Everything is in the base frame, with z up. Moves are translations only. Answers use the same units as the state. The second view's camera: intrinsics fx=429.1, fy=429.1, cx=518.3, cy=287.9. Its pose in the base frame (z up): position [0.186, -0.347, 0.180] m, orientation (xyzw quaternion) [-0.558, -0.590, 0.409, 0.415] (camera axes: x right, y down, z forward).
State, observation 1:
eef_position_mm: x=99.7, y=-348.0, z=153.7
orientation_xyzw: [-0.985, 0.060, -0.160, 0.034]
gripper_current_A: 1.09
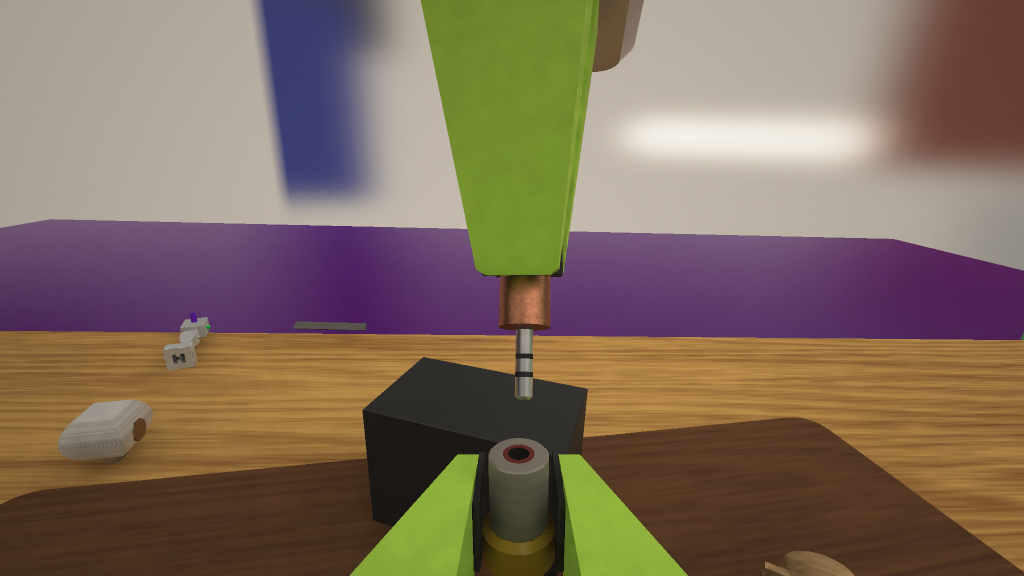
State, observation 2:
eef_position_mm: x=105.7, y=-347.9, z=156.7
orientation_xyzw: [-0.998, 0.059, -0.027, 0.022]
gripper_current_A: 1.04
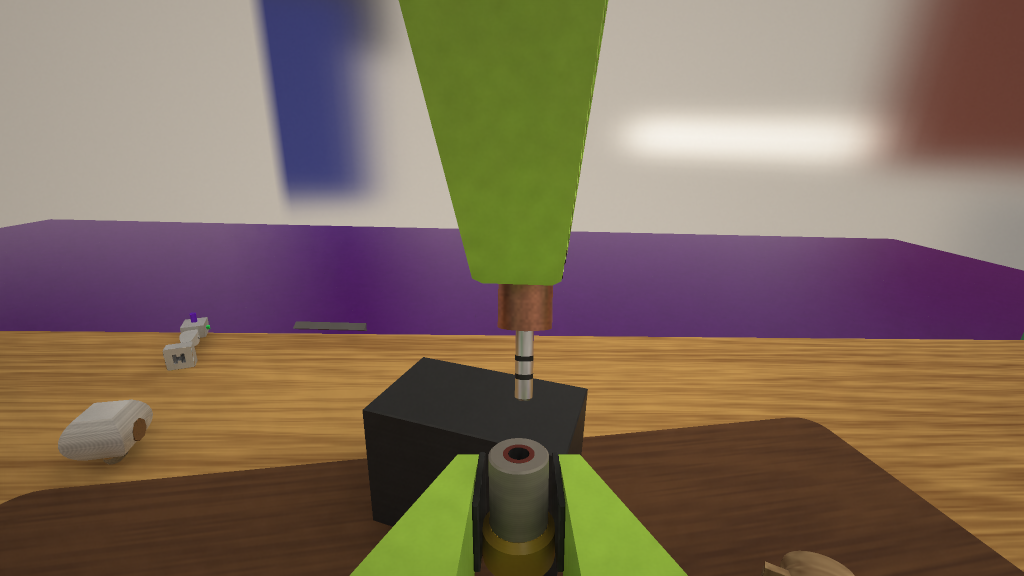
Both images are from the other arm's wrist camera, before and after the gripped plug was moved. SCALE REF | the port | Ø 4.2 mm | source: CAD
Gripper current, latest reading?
1.04 A
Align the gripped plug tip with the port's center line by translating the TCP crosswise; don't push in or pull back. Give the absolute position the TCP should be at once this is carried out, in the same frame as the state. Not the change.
x=106.7, y=-348.8, z=156.8
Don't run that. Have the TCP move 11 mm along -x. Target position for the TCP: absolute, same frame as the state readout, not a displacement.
x=94.7, y=-347.9, z=156.7
